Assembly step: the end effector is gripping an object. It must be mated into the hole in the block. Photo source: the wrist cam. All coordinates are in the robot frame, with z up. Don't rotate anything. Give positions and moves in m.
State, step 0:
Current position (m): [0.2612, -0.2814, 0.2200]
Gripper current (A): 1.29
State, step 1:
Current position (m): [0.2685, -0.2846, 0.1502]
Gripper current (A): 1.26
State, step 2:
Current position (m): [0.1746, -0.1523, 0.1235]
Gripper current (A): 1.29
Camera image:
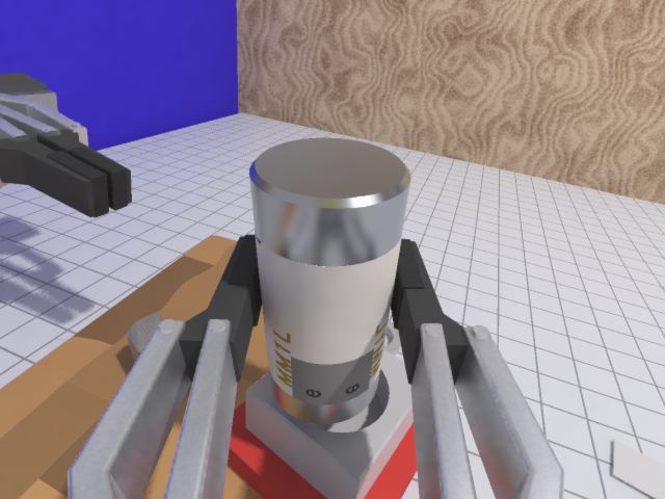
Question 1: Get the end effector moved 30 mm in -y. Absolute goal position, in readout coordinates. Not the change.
[0.1746, -0.1823, 0.1235]
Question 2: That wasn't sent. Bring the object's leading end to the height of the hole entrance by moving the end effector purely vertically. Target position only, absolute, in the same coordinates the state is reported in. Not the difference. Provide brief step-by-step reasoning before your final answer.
Now at [0.1746, -0.1523, 0.1235]
Move by [0.0000, 0.0000, -0.0121]
x: 0.1746 + 0.0000 = 0.1746
y: -0.1523 + 0.0000 = -0.1523
z: 0.1235 - 0.0121 = 0.1114
Final answer: [0.1746, -0.1523, 0.1114]
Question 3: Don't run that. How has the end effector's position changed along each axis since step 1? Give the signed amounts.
[-0.0939, 0.1323, -0.0267]
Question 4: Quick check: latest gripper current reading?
1.29 A
